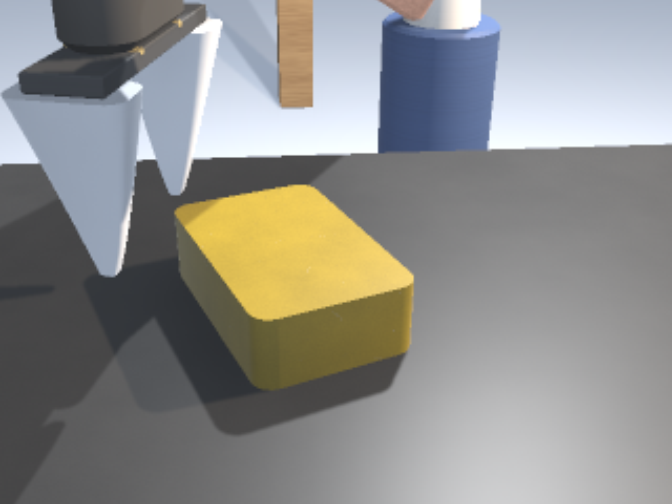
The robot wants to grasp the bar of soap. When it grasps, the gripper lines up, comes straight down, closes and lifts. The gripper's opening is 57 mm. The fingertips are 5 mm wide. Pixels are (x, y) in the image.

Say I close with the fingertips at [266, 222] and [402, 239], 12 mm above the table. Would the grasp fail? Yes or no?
Yes
